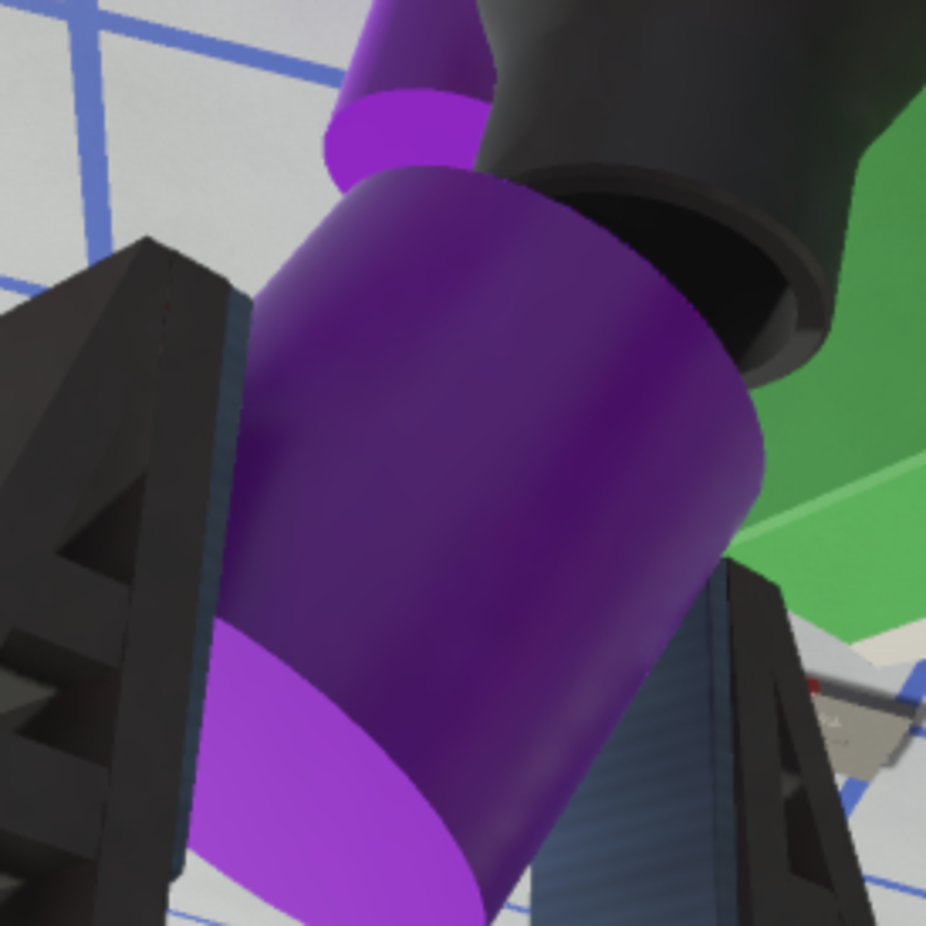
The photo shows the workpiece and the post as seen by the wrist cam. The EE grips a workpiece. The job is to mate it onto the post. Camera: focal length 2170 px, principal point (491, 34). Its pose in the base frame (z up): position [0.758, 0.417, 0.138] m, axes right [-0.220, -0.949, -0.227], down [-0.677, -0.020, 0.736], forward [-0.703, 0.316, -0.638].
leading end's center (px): (539, 358)
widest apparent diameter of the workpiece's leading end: 511 px
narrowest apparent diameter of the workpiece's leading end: 269 px
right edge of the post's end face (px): (828, 340)
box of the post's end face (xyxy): [449, 169, 831, 401]
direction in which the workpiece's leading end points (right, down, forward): [0.53, -0.60, 0.61]
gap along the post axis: 6.4 mm
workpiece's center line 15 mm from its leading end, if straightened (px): (463, 651)
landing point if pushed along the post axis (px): (567, 249)
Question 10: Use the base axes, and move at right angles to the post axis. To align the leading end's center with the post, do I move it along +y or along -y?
-y
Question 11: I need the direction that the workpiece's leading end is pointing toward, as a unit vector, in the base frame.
[-0.14, -0.30, -0.95]
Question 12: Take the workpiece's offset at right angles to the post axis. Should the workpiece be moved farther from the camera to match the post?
Yes
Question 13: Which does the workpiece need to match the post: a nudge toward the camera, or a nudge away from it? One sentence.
It needs a nudge away from the camera.
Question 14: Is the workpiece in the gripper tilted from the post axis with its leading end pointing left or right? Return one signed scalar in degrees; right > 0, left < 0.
19.0
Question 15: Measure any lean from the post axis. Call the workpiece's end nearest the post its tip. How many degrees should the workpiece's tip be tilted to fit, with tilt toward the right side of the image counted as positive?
-19.0°
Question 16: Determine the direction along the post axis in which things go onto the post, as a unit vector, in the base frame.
[0.00, 0.00, -1.00]
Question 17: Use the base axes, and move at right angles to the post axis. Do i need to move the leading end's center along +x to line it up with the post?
no
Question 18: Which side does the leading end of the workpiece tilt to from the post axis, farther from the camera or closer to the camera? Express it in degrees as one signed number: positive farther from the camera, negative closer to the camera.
2.3
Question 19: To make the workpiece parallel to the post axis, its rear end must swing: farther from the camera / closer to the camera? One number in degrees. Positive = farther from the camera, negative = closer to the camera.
2.3
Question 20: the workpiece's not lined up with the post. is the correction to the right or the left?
to the right
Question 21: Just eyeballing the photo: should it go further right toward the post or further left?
It should go further right.
